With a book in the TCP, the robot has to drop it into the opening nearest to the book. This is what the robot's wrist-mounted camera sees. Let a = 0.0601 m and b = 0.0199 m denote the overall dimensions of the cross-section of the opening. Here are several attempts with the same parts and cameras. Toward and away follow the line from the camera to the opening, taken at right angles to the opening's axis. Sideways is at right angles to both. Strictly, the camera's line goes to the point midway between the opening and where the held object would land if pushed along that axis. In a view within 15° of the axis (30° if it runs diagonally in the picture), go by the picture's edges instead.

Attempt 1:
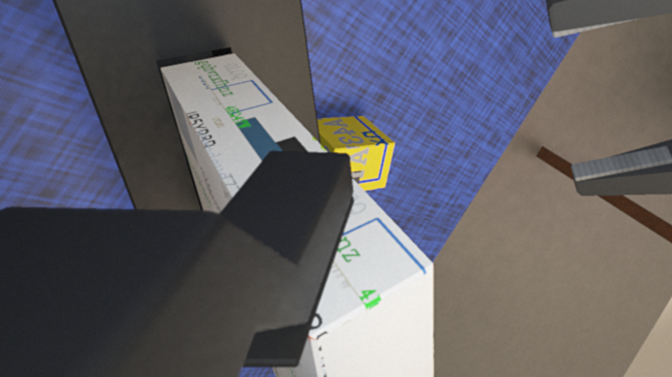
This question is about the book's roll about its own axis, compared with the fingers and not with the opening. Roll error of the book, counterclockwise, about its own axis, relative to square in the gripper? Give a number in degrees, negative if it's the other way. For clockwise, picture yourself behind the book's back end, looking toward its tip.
0.0
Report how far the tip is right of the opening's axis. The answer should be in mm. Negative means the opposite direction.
-0.1
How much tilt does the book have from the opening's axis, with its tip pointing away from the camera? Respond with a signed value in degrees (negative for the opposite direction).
0.5
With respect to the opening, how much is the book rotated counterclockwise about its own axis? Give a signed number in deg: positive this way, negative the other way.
0.0
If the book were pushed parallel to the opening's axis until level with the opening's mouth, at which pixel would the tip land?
[216, 138]

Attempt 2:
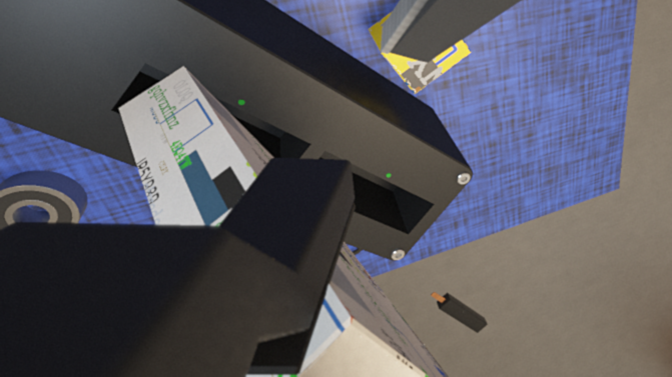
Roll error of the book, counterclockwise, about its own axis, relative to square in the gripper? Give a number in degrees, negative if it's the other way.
25.5
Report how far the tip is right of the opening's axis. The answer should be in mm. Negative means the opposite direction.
1.5
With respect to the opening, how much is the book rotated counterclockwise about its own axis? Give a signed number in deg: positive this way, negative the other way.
-23.3
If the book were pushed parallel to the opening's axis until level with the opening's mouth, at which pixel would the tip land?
[226, 124]

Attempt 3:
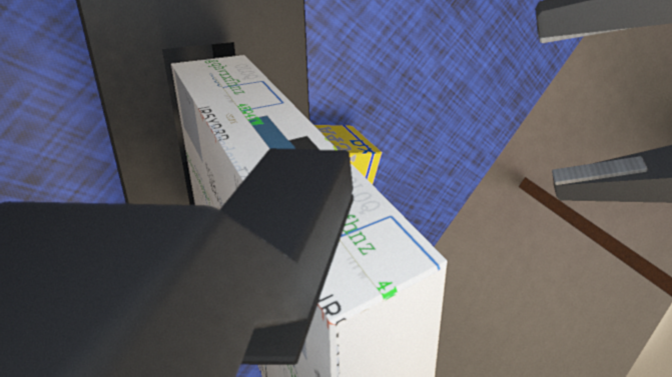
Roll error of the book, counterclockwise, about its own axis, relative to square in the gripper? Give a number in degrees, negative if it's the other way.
-5.2
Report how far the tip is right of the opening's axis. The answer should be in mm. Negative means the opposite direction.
-0.1
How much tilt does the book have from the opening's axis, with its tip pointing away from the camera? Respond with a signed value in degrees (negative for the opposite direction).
0.0
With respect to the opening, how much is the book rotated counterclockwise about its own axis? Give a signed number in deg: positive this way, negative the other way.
0.0
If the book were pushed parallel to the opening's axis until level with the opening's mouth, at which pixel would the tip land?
[211, 130]

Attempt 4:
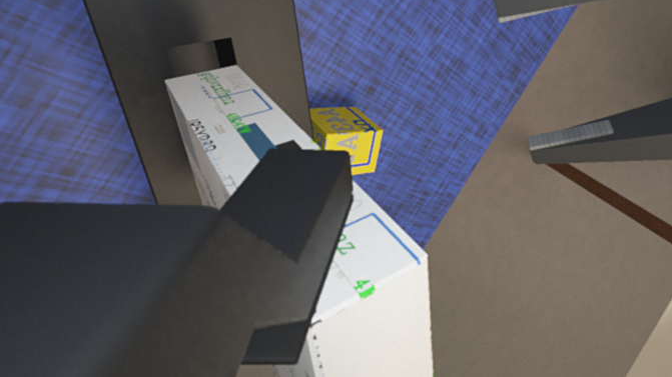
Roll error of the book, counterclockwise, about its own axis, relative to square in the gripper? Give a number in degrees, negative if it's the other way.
0.0
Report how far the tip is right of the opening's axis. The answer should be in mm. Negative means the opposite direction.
-5.2
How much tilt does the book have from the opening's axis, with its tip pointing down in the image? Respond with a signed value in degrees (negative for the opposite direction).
2.8
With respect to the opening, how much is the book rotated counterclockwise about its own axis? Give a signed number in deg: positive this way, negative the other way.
0.0
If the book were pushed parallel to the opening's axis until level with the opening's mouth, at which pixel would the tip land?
[203, 121]

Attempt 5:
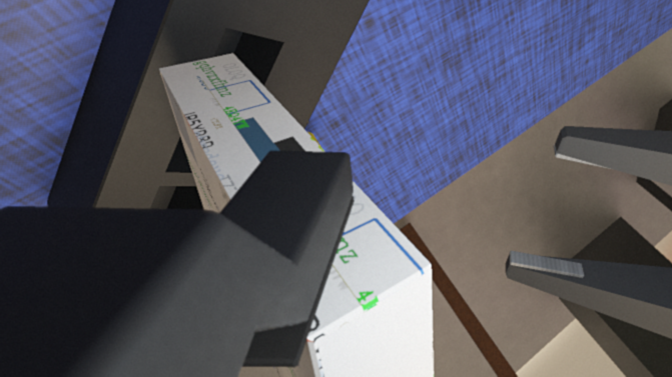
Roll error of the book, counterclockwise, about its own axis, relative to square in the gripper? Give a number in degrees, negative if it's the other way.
0.8
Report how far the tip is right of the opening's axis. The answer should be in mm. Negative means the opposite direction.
-5.6
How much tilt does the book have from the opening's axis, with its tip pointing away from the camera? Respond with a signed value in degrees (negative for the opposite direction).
10.4
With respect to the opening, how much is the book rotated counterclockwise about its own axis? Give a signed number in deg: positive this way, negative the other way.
27.9
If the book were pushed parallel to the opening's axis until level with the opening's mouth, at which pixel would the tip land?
[206, 109]

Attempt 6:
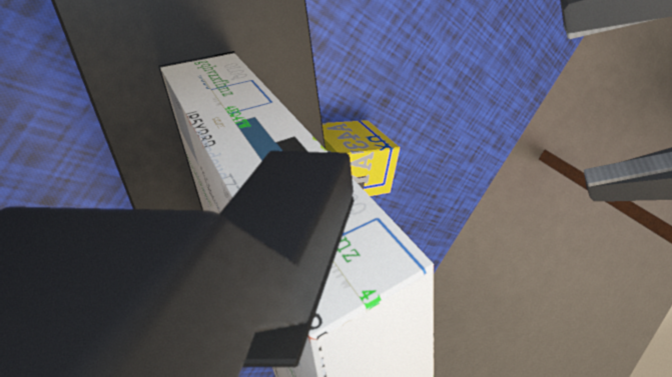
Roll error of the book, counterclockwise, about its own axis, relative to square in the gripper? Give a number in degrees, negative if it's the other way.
0.0
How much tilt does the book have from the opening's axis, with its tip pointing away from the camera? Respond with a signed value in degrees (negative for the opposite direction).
0.0
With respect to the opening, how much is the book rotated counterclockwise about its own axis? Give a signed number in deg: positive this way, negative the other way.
0.0
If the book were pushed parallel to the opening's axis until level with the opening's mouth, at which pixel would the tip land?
[220, 144]

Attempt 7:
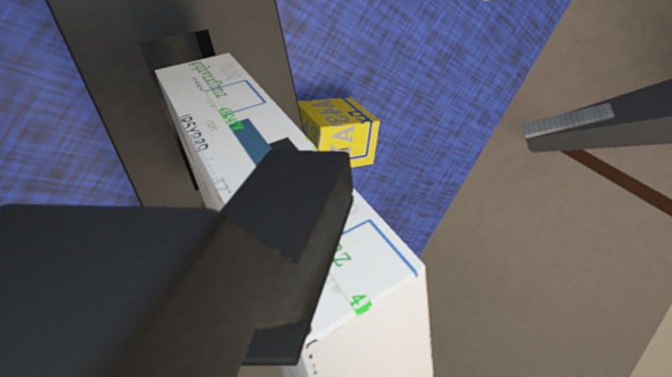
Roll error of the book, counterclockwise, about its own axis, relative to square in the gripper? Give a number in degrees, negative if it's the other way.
2.8
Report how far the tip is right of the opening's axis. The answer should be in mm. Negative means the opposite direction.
0.2
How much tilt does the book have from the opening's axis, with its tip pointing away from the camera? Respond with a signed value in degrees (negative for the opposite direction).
-0.2
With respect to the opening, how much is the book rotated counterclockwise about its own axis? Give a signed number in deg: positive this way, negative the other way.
0.0
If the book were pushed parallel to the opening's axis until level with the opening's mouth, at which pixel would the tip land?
[201, 114]

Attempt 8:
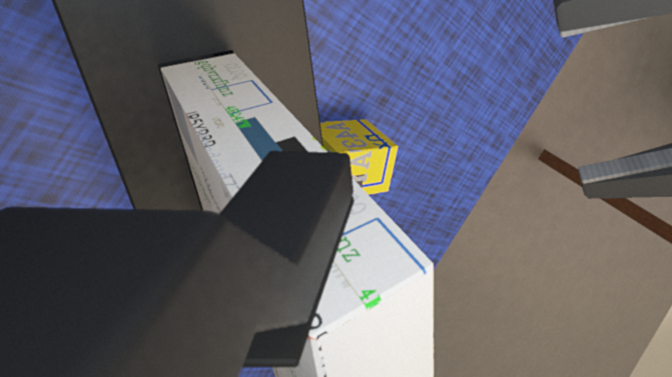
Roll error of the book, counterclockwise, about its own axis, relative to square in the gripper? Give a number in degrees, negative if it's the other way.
0.0
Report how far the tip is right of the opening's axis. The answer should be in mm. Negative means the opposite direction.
0.0
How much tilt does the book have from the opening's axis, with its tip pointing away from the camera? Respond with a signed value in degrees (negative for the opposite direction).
0.0
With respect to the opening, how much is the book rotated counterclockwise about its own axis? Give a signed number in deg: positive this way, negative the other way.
0.0
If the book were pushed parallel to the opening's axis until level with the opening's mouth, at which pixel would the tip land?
[218, 142]
